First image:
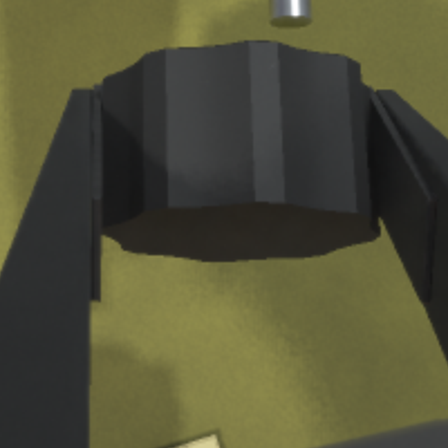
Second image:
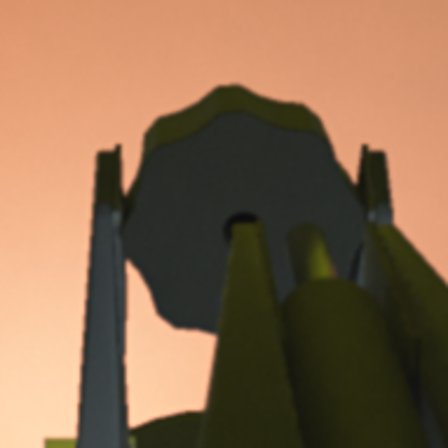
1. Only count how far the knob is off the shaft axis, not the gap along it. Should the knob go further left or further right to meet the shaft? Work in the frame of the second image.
right

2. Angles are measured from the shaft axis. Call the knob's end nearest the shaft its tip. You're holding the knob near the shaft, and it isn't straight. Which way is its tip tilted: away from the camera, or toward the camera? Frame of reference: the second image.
toward

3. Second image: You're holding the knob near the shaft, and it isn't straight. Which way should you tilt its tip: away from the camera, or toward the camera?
away

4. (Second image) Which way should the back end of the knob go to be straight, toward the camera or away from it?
Toward the camera, by 3°.
